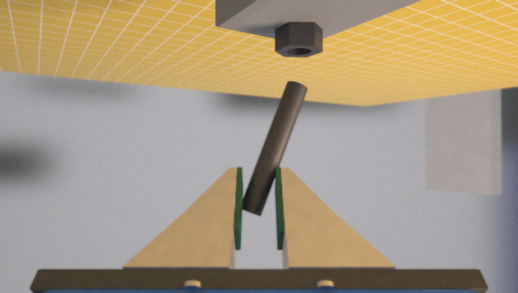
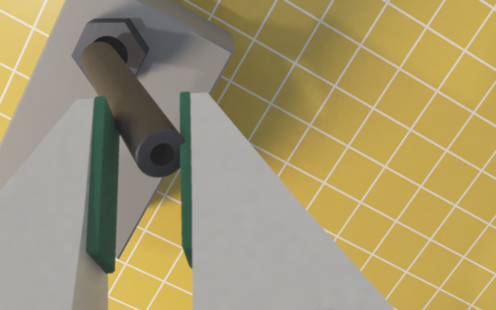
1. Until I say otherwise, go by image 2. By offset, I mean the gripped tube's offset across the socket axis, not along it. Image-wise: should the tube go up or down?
Down

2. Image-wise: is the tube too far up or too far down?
Too far up

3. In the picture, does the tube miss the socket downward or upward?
It misses upward in the picture.

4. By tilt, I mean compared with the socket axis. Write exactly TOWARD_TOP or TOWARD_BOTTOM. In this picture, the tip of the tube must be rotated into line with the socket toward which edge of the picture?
TOWARD_BOTTOM

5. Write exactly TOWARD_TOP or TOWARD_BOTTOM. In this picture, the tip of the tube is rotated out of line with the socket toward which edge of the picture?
TOWARD_TOP

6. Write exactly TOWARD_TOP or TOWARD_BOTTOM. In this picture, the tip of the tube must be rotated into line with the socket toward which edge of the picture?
TOWARD_BOTTOM

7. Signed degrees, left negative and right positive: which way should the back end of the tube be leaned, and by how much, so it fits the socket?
-21°
